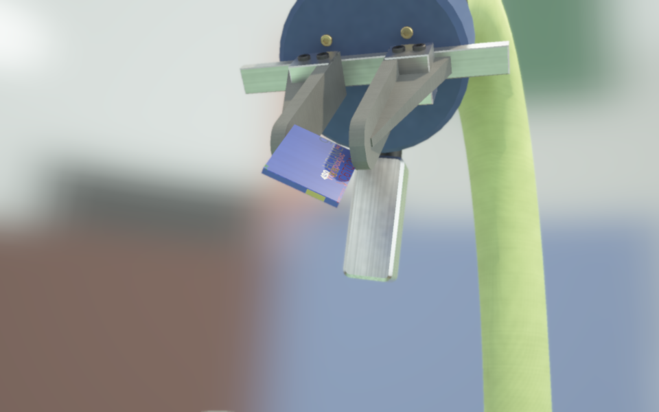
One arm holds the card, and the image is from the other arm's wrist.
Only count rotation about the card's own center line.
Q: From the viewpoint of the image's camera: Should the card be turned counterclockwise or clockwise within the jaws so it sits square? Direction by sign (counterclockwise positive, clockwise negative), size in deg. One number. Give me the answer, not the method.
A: 30

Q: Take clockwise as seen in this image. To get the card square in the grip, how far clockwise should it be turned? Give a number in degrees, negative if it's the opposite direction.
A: -30

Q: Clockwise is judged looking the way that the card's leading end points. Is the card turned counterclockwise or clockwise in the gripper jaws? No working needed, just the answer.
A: Counterclockwise

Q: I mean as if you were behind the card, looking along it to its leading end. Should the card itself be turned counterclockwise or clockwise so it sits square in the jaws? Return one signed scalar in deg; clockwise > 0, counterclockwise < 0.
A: 30
